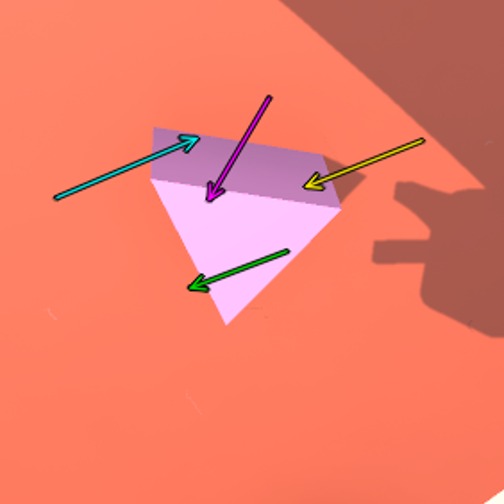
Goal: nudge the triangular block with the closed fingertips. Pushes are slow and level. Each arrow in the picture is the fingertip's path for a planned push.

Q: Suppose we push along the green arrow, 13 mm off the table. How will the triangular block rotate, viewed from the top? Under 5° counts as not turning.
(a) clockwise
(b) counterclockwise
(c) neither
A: a

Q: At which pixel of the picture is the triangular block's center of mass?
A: (235, 210)

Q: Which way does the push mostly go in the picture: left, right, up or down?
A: left
